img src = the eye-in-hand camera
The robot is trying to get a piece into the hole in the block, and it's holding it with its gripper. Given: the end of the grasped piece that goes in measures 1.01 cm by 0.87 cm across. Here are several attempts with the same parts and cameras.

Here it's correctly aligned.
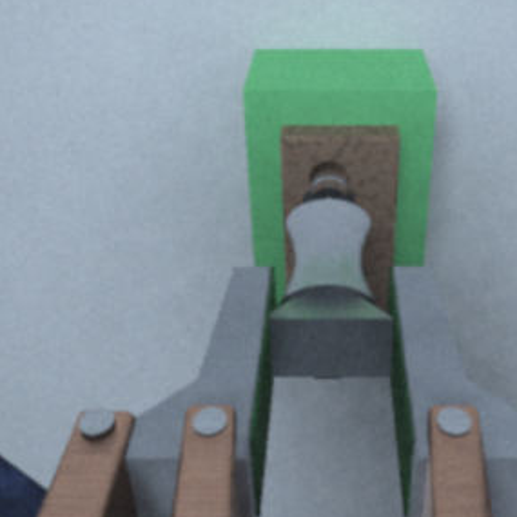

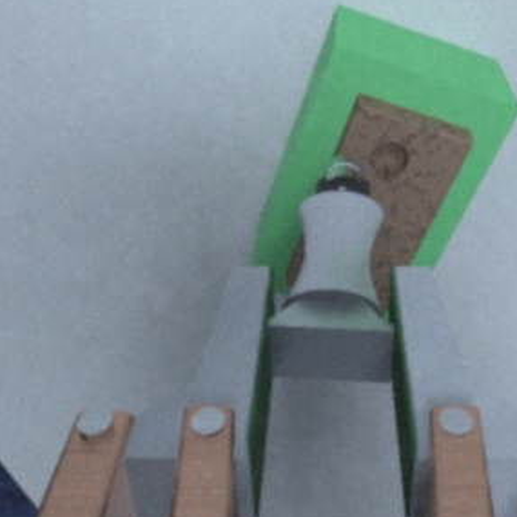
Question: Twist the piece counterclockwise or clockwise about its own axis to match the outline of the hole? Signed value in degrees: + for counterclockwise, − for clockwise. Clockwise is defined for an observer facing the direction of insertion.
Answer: -19

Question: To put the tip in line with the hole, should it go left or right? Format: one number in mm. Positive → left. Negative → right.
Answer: -10.6

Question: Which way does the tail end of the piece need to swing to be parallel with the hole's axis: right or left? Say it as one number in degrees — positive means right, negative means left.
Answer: 3

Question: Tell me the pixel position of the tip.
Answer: (345, 169)

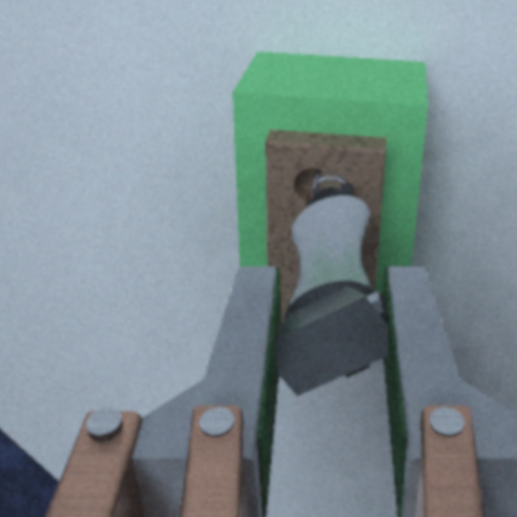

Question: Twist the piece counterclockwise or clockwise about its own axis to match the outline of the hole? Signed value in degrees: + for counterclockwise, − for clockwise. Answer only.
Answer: -33

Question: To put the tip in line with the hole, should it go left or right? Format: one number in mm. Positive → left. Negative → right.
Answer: 4.2

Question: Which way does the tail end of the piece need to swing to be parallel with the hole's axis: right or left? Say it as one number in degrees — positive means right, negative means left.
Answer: -6

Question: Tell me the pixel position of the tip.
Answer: (330, 184)

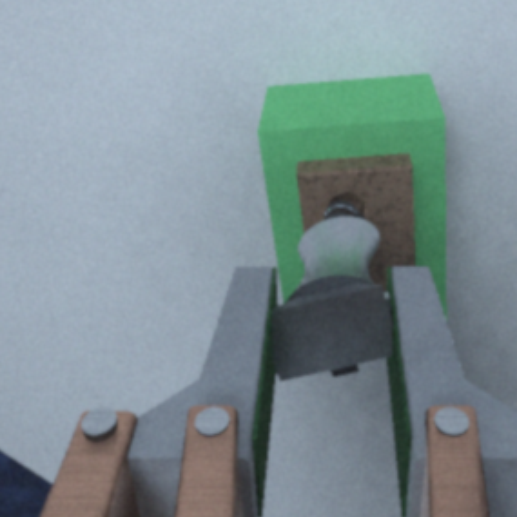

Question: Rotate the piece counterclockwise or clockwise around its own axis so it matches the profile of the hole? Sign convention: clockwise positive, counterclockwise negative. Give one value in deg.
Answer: 12

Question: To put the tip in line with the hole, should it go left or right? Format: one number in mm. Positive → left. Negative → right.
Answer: -1.3

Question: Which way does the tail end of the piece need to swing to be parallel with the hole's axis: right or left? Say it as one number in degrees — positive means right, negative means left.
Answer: 3

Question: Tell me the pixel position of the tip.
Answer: (341, 216)

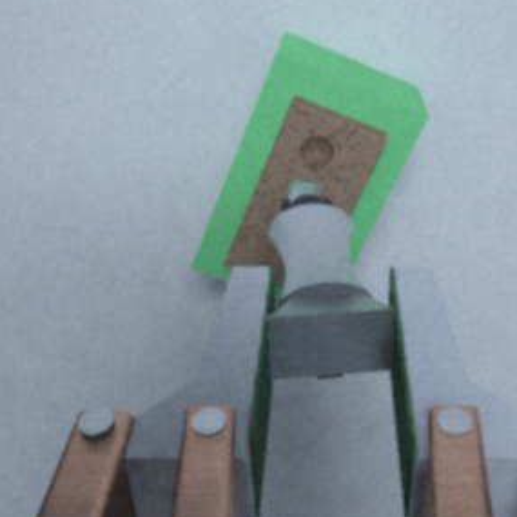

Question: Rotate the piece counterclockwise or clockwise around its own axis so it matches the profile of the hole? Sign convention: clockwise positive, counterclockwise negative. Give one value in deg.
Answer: 23

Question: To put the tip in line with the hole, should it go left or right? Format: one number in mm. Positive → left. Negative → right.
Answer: -2.0

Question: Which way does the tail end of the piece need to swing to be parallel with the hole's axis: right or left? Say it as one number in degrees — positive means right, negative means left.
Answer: -8

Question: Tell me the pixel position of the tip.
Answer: (304, 193)

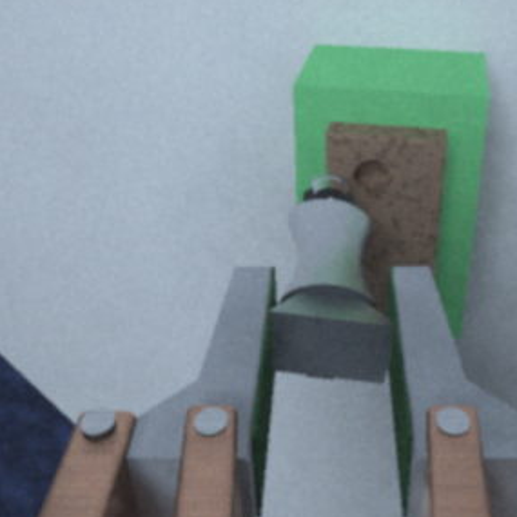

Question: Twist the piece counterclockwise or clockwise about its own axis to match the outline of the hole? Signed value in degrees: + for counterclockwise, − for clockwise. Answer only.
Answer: 9

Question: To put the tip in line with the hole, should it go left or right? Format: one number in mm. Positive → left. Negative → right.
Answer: -9.9

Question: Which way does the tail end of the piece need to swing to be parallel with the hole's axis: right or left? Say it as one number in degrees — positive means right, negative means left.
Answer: -9

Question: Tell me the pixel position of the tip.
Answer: (329, 184)

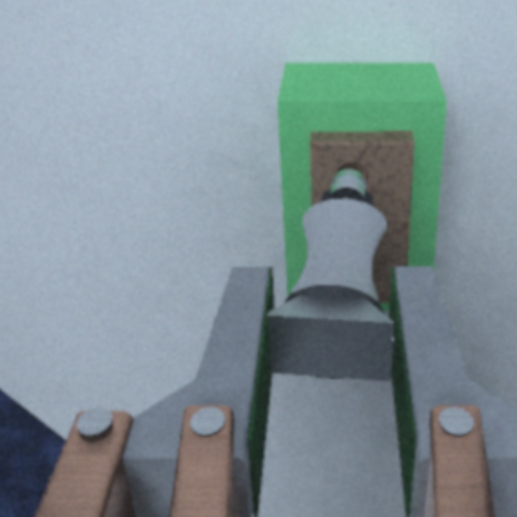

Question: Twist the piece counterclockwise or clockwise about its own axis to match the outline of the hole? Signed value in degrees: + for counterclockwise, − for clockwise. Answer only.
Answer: 1

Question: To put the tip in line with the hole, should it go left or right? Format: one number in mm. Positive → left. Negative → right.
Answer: -0.7

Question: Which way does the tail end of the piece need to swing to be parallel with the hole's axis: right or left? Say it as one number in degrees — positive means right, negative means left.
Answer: 4

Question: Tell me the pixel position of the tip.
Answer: (349, 184)

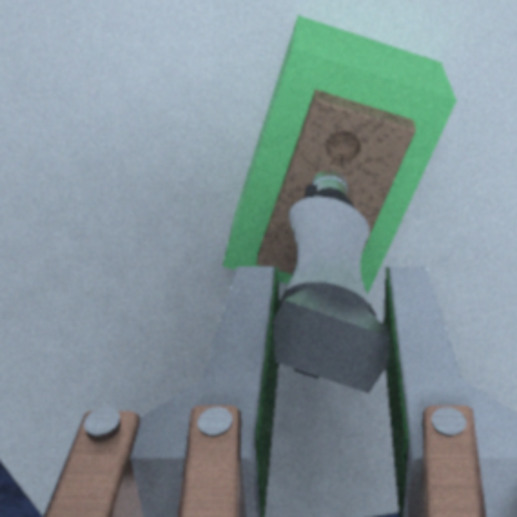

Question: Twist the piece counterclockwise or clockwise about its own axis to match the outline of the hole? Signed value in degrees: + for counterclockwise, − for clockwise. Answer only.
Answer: 6

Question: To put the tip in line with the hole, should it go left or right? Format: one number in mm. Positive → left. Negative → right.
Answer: -3.6

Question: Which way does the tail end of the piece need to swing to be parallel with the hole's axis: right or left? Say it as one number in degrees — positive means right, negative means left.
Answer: 0

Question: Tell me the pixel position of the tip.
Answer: (329, 184)
